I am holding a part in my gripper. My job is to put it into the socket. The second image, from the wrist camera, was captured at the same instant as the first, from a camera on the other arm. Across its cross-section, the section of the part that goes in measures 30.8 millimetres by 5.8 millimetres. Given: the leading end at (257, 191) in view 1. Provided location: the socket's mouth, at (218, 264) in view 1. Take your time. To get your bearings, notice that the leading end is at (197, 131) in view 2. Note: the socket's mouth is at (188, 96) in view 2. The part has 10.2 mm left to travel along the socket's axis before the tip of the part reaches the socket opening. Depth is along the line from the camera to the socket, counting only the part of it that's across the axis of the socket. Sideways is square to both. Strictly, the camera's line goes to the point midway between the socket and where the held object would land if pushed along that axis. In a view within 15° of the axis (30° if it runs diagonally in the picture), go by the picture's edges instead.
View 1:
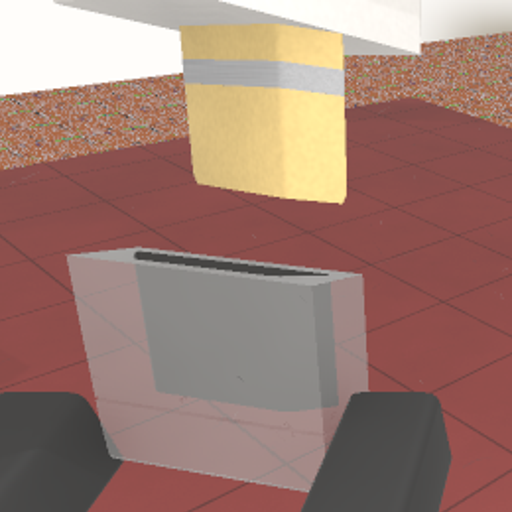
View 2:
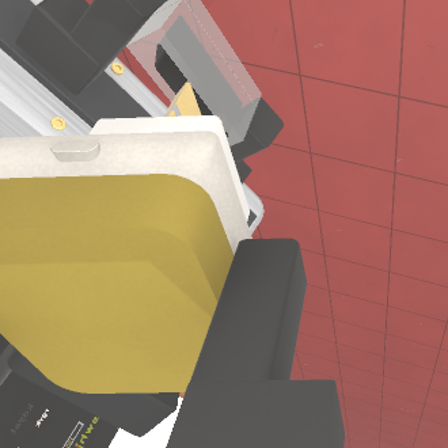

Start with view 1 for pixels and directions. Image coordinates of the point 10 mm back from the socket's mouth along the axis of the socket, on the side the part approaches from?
(208, 189)
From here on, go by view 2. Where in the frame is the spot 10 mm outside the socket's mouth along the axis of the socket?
(178, 114)
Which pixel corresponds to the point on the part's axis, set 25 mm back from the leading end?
(173, 184)
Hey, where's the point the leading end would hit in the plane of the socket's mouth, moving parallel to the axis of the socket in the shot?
(206, 112)
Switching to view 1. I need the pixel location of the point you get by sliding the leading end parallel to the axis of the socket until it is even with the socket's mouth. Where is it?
(265, 268)
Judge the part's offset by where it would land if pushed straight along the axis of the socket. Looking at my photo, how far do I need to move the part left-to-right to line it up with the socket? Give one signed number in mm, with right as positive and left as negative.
-5.9 mm
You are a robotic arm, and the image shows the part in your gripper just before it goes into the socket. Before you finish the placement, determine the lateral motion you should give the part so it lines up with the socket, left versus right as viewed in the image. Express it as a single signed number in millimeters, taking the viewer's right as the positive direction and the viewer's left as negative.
-5.9 mm
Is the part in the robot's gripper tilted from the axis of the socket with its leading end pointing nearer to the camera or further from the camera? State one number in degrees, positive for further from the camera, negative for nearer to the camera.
-1
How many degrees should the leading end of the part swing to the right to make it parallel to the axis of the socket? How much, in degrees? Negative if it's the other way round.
2
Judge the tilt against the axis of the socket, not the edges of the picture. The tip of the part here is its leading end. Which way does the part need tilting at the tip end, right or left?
Right
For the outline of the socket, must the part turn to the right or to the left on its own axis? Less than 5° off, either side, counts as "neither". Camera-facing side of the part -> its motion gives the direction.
Right
